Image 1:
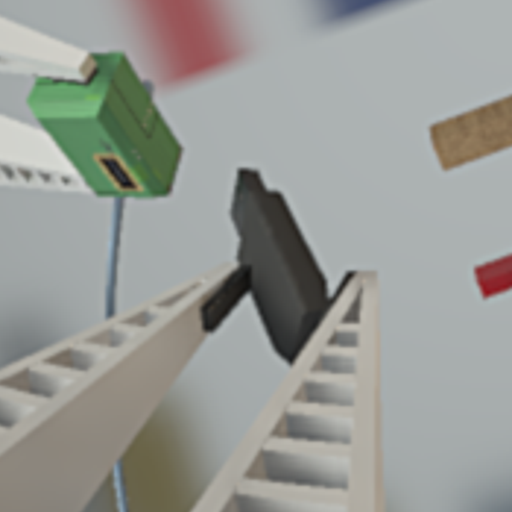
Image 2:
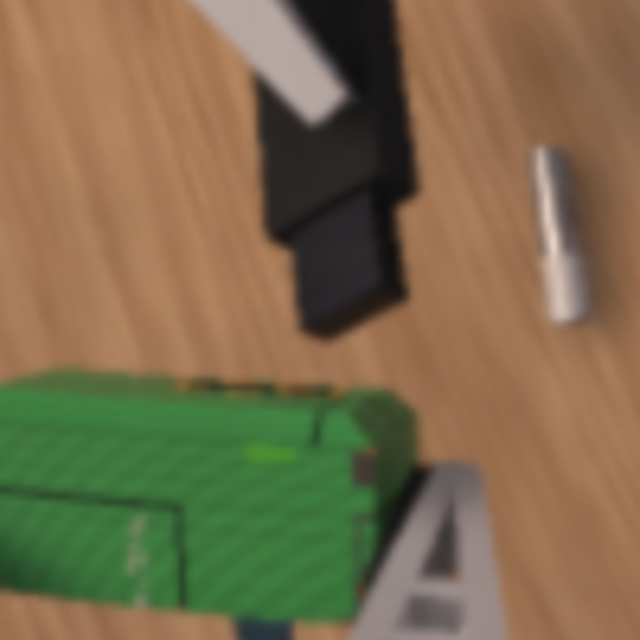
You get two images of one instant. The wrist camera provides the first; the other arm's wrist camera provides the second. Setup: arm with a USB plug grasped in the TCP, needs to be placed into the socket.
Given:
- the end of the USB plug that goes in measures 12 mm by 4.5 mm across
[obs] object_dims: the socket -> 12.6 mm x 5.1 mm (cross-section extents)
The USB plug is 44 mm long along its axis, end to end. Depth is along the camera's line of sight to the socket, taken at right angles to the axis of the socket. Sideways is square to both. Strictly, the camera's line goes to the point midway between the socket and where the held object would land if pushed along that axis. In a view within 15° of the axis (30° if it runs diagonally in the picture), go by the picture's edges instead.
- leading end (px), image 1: (243, 191)
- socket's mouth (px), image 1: (118, 173)
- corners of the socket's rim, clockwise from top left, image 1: (96, 156), (115, 156), (139, 189), (121, 189)
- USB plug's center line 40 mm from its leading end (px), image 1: (302, 323)
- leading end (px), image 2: (353, 317)
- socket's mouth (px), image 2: (259, 388)
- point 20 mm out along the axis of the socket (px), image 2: (262, 148)
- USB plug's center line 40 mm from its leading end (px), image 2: (321, 12)
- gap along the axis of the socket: 3.7 mm
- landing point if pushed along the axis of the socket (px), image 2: (353, 353)
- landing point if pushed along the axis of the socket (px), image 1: (246, 177)
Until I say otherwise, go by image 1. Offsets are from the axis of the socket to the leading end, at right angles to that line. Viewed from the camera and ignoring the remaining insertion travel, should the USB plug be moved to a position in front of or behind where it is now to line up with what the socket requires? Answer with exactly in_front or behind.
behind
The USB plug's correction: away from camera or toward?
Away from the camera.
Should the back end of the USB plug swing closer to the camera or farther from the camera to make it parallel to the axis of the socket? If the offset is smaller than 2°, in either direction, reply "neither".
farther
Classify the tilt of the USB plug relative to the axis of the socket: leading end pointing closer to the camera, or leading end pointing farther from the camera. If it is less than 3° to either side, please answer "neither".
farther
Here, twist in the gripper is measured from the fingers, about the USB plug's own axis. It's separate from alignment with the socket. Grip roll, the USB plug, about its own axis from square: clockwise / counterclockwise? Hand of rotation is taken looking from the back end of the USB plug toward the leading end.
clockwise
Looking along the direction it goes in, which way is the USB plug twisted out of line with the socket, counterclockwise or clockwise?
It's twisted 31° clockwise out of line.
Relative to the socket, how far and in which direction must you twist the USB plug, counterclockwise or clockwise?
Twist it 31° counterclockwise.
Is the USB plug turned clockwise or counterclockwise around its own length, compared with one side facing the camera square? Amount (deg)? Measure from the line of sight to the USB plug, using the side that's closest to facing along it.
clockwise, 28°
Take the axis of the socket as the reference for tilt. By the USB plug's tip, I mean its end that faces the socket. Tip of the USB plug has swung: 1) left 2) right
1
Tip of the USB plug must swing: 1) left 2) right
2
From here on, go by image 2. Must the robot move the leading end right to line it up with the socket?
no
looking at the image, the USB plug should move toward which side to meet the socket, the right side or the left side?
the left side
